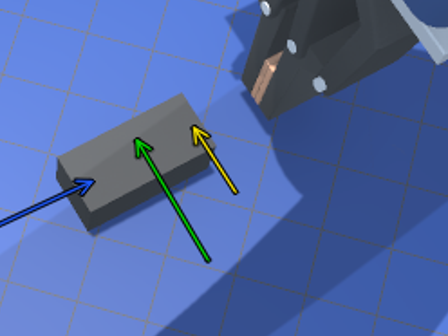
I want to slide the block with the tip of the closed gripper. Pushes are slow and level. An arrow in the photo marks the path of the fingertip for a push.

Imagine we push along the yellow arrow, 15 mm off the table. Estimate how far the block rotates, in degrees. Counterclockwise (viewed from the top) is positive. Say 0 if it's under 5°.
36
